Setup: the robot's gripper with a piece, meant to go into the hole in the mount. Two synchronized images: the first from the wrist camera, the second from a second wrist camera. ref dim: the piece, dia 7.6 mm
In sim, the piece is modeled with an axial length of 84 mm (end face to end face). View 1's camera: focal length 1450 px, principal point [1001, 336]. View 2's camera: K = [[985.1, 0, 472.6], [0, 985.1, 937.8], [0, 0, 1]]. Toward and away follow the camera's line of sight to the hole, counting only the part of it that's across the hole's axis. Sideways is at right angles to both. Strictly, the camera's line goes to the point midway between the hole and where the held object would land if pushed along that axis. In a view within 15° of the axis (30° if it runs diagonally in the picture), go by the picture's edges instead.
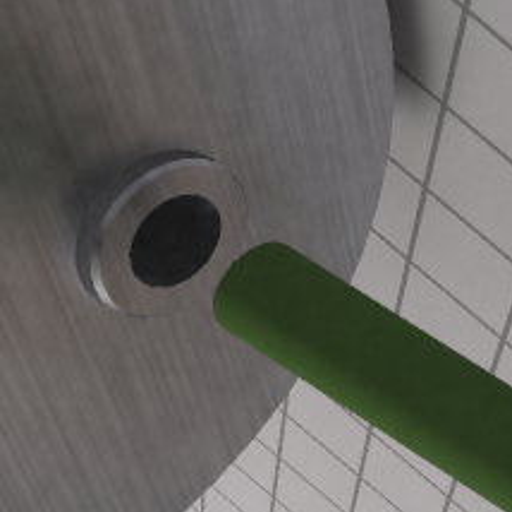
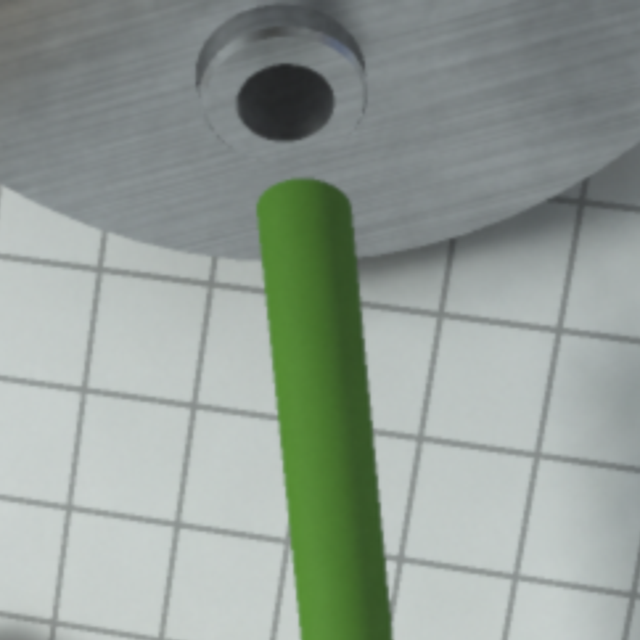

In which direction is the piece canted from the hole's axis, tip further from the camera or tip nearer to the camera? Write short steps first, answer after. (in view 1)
Tip at [256, 286]
20 mm back along its center line: [462, 419]
If it were straight, that would be at [461, 406]
The difference has a component of 9.2 px further from the camera
At about 7.4 px/mm, that's 9.2 / 7.4 = 1.2 mm
Its back end leans asin(1.2 / 20) = 3° that way, so its tip points nearer to the camera
So: nearer
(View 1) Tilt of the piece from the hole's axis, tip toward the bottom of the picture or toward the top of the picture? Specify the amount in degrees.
2° up
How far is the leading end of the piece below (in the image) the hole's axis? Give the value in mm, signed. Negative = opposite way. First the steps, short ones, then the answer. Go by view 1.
Tip at [256, 286], hole at [176, 241]
Gap along the axis ≈ 8.2 mm
Pushed straight in, it lands at [177, 240]
Its miss has a component of 0.8 px toward the top of the picture
Scale that way ≈ 13.5 px/mm
Offset = 0.8 / 13.5 = 0.1 mm
So: -0.1
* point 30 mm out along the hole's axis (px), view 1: [479, 418]
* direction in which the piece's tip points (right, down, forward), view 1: [-0.85, -0.49, 0.20]
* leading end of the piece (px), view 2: [304, 211]
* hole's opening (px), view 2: [285, 104]
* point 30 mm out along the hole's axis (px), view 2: [350, 485]
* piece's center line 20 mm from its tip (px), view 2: [329, 466]
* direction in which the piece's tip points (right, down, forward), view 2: [-0.09, -0.99, -0.08]
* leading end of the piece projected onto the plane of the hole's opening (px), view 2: [286, 105]
